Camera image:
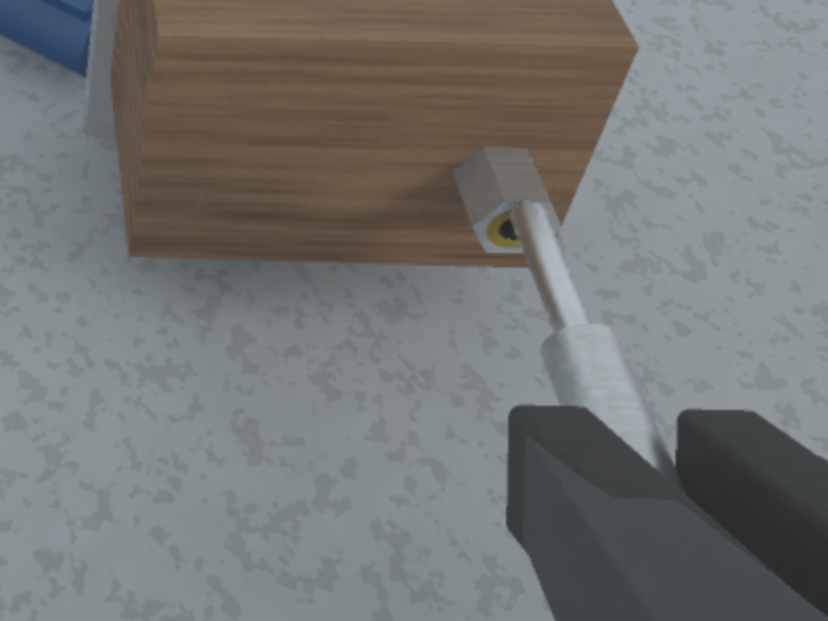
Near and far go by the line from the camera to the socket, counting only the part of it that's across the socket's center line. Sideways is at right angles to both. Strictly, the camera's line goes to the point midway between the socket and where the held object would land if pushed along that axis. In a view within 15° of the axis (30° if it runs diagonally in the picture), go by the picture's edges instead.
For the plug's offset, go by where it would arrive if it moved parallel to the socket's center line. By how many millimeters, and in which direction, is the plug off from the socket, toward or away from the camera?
3.2 mm toward the camera
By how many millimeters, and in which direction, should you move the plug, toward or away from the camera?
3.2 mm away from the camera
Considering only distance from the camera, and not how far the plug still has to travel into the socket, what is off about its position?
It is too close to the camera
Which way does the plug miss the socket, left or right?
right
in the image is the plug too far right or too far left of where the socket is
too far right
